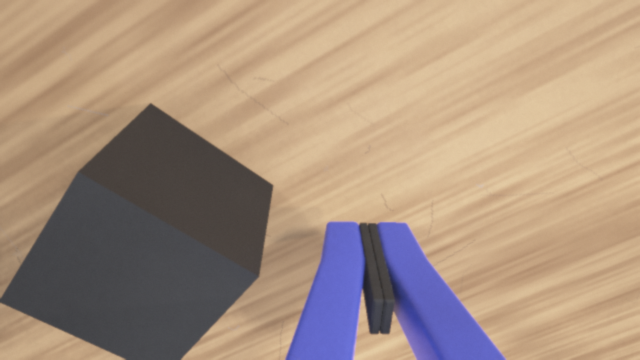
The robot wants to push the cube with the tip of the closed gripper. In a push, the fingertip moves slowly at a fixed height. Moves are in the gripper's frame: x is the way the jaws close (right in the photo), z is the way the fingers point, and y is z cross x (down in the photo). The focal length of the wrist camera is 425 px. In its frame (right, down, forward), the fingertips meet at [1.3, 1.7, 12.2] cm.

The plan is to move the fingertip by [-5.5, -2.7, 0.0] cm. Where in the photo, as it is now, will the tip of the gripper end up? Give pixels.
[157, 148]

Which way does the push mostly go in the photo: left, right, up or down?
left

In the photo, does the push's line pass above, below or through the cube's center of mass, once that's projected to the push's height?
Above it

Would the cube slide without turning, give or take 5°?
No
